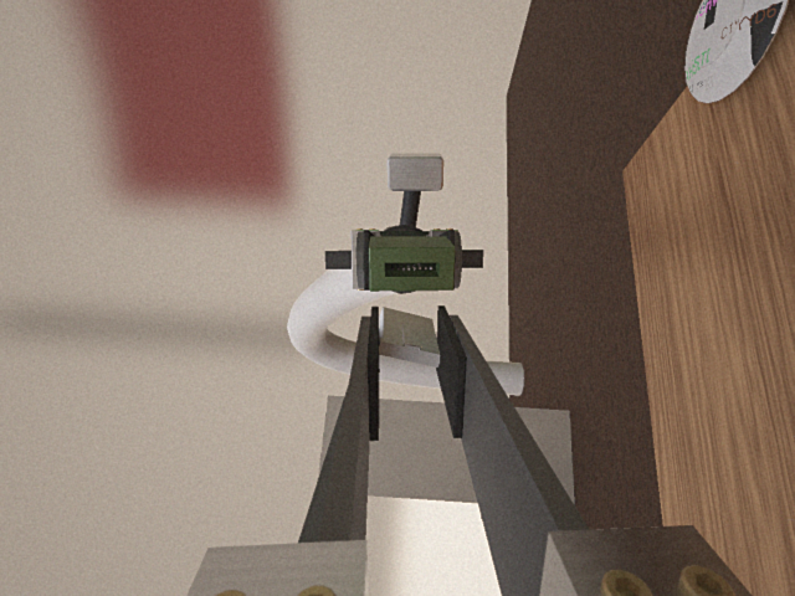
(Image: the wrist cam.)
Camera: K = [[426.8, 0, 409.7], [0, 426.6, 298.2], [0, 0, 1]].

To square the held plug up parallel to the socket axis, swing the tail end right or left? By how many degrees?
2° right
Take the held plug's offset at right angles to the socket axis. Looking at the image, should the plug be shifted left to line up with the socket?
No
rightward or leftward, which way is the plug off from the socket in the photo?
leftward
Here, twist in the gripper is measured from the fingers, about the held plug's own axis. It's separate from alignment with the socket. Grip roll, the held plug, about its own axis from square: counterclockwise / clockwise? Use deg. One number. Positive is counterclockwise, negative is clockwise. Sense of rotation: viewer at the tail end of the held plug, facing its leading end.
-16
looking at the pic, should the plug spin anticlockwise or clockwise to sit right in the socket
anticlockwise
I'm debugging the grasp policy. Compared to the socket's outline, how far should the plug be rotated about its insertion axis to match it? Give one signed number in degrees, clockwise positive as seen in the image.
-16°
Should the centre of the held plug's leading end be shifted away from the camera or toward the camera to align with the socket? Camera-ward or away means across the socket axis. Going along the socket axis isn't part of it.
toward
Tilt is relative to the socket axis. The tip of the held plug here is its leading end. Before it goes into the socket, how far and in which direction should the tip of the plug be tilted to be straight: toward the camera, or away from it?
10° away from the camera
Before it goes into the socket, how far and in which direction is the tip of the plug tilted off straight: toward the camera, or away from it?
10° toward the camera
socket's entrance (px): (412, 269)
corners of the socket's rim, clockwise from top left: (384, 262), (439, 262), (439, 276), (384, 277)
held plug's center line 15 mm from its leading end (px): (408, 339)
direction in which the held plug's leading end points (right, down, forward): [-0.06, -0.46, 0.89]
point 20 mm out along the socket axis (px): (416, 284)
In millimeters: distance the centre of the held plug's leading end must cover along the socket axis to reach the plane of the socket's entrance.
Hard to tell from nearly end-on: roughly 0 to 16 mm. A side view would settle it.
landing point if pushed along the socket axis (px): (405, 315)
